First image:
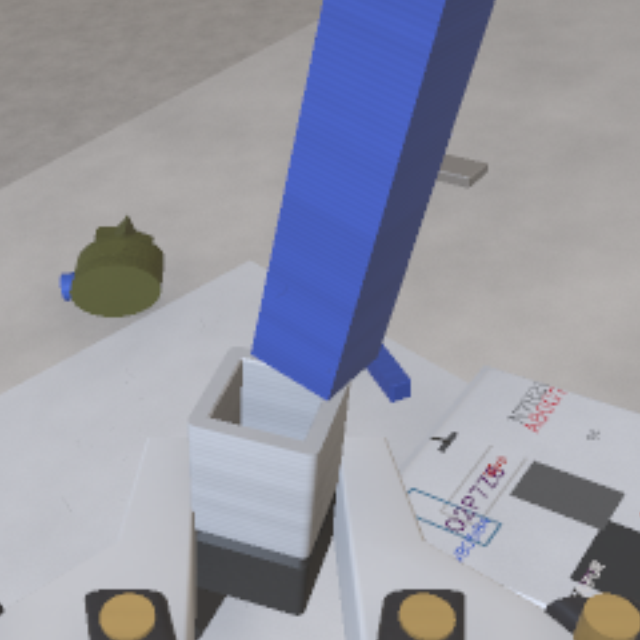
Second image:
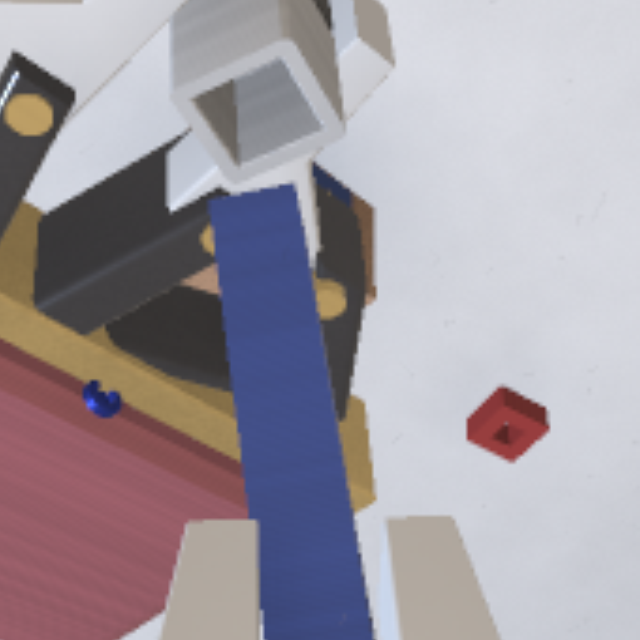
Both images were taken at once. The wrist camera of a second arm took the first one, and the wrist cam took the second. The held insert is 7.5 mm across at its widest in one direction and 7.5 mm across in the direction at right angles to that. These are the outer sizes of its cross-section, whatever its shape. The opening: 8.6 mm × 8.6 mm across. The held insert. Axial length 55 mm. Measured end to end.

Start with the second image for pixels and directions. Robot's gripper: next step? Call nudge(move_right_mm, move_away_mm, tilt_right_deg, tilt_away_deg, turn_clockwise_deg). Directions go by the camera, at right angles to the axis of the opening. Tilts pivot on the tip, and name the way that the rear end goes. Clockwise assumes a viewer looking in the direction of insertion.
nudge(0.7, -5.0, -4, -7, -18)
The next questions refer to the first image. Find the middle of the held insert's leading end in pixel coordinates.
(313, 359)
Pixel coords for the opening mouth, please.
(271, 397)
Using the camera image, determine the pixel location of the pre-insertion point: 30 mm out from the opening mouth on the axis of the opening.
(286, 61)
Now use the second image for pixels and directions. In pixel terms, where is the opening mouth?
(259, 115)
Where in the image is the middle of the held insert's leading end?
(257, 215)
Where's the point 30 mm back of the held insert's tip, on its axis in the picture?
(303, 516)
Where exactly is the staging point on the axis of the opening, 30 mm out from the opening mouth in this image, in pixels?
(276, 373)
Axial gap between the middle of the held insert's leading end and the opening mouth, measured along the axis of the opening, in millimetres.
7 mm
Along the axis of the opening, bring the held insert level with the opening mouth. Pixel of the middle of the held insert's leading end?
(254, 159)
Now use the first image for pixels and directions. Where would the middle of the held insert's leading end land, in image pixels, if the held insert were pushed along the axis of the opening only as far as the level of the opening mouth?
(308, 427)
